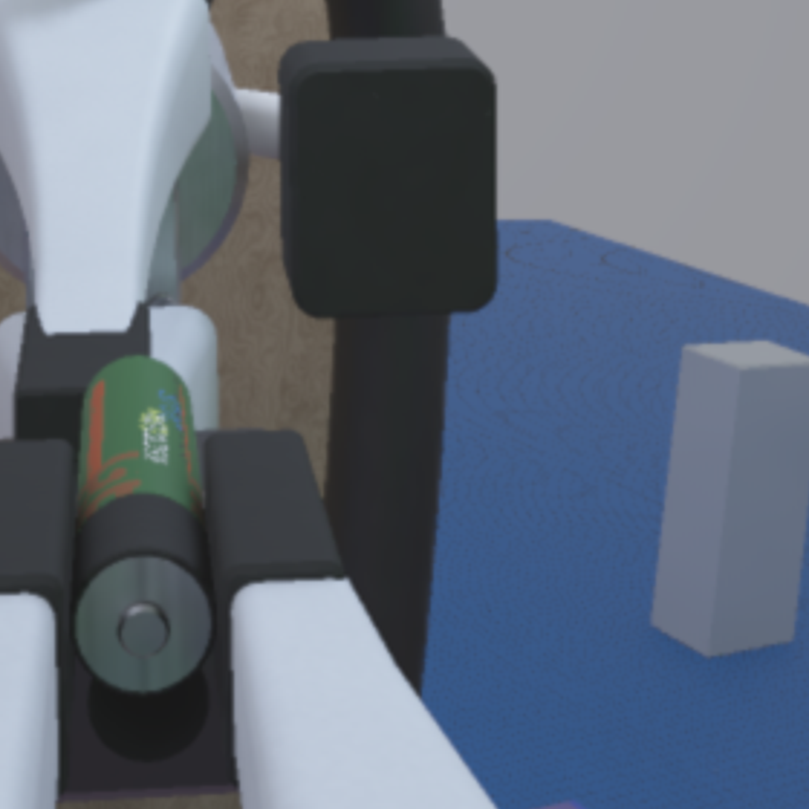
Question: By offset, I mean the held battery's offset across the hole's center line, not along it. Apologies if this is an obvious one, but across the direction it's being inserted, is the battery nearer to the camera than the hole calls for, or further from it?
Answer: nearer
